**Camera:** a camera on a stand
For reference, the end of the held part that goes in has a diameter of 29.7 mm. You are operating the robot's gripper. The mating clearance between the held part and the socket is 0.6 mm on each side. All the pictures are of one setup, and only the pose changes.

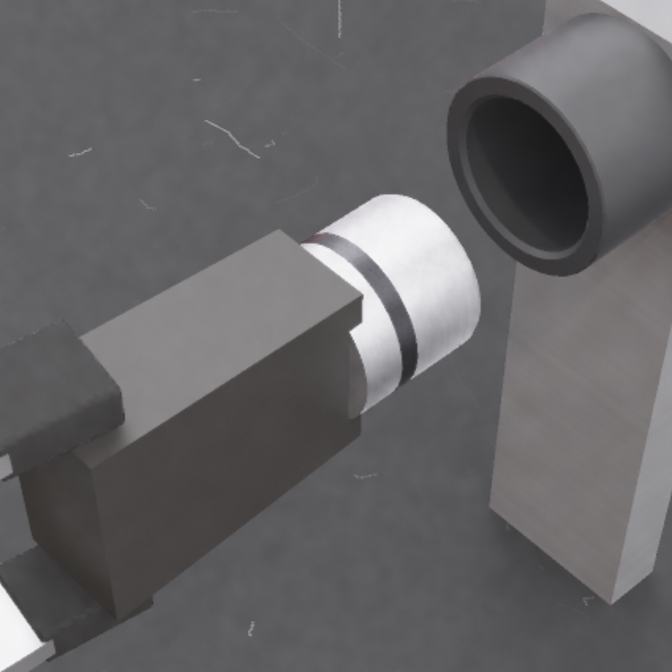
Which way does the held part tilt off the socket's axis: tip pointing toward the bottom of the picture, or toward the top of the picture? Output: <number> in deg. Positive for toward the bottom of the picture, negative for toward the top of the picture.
0
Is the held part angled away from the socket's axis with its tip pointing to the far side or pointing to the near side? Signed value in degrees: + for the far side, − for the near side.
0
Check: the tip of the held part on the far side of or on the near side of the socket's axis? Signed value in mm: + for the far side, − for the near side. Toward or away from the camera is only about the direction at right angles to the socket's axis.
-1.5
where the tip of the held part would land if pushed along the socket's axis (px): (536, 193)
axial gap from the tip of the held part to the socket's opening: 28.7 mm

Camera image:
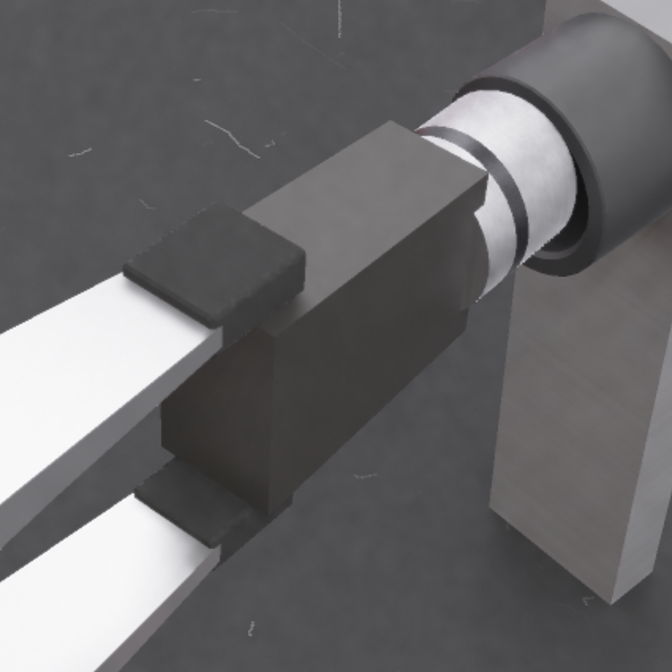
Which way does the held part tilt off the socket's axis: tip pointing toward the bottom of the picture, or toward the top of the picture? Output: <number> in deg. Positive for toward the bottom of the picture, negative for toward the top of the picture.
-4
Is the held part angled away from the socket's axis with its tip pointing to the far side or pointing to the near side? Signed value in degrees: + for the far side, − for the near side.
+9
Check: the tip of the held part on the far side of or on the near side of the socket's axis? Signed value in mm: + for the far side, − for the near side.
-4.5
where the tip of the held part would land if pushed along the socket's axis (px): (525, 155)
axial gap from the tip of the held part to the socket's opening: 3.8 mm

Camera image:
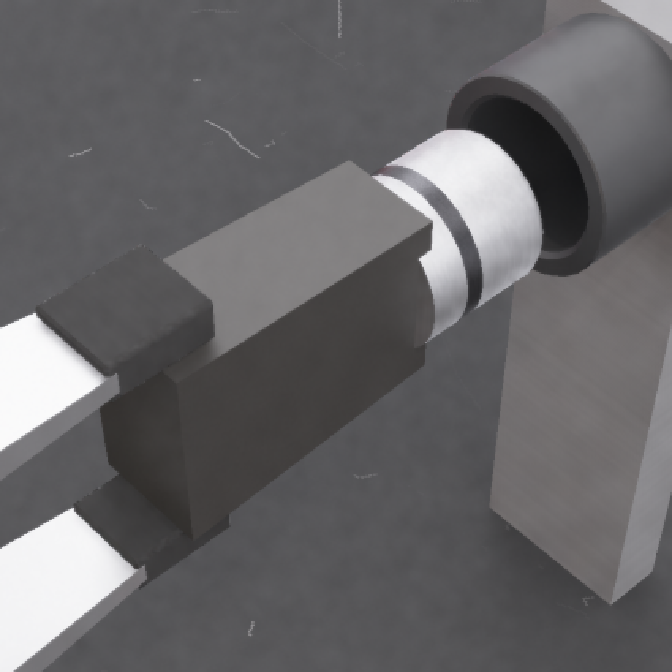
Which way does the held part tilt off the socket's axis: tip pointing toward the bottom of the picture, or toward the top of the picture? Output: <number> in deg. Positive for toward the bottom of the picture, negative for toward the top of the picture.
0
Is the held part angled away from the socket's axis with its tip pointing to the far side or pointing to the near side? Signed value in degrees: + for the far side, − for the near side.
0
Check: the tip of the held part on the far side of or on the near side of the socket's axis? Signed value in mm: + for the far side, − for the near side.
0.0
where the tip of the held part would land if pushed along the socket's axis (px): (522, 178)
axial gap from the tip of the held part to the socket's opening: 9.4 mm

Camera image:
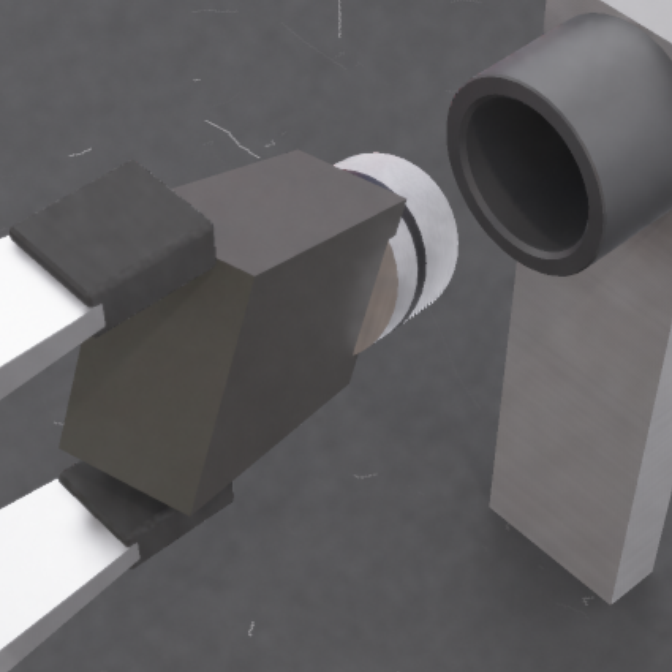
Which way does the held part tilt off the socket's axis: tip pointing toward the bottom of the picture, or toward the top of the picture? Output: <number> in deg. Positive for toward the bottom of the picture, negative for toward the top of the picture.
+1
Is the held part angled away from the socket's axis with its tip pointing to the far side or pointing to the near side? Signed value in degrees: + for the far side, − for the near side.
+31
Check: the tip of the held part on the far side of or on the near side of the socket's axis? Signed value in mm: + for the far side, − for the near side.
+4.1
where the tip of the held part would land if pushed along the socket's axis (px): (497, 163)
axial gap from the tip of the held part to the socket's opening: 28.7 mm

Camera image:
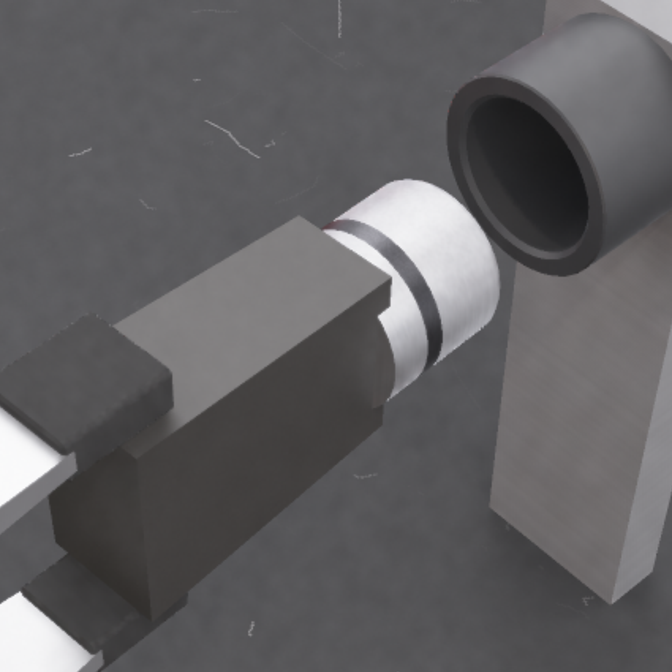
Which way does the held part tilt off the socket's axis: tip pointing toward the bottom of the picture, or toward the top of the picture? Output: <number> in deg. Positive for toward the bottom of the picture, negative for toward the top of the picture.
-2
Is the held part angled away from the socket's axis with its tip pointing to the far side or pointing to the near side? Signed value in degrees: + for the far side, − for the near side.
+4
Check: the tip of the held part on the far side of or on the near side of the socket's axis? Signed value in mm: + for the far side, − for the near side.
-5.9
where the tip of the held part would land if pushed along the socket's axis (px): (547, 182)
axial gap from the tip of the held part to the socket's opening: 27.5 mm

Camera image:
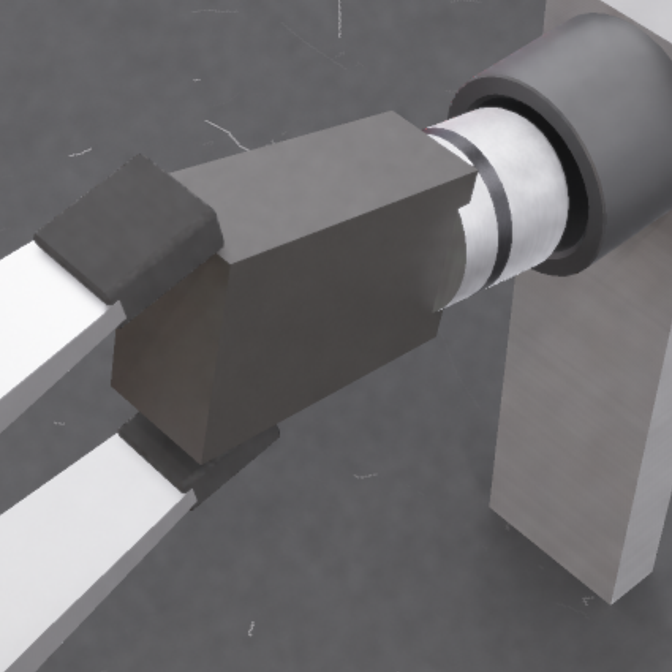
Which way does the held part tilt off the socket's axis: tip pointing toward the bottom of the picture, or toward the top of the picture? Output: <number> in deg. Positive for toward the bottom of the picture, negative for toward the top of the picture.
+7
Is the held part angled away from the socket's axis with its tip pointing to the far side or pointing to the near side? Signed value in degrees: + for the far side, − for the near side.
+10
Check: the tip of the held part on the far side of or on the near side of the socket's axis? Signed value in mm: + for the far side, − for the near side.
-2.1
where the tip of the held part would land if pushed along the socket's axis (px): (527, 174)
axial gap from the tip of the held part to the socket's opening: 5.2 mm

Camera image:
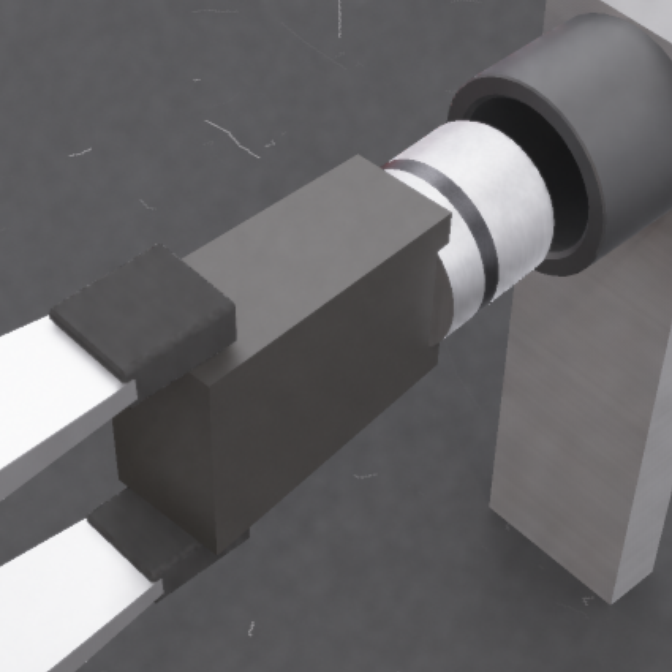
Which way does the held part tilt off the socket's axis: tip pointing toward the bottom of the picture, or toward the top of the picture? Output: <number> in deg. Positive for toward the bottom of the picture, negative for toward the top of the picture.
-3
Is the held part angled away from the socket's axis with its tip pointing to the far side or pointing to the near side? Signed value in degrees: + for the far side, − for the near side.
+4
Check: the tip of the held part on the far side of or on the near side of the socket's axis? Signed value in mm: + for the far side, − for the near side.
-7.7
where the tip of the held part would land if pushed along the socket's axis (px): (542, 162)
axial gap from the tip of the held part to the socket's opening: 13.1 mm

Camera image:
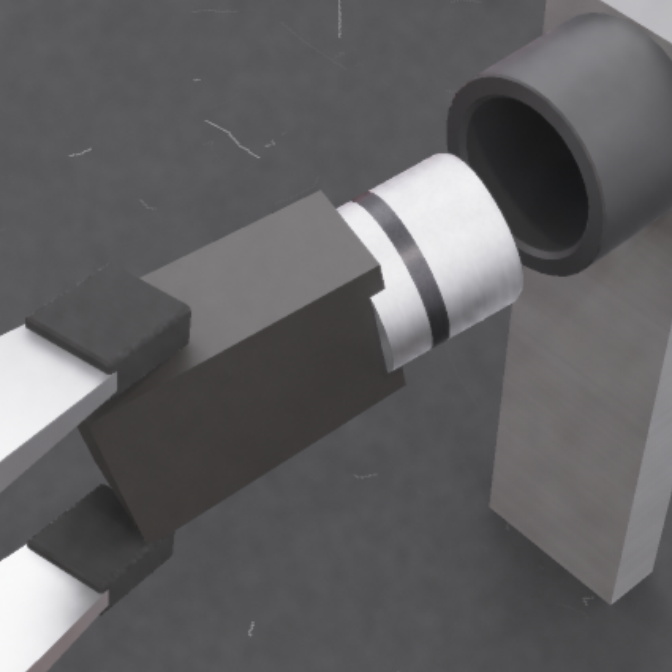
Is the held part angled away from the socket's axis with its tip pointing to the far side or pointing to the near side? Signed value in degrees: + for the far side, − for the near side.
-17
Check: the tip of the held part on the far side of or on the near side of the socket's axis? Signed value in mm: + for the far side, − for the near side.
-1.3
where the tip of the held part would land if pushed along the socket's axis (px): (534, 190)
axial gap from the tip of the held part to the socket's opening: 13.9 mm
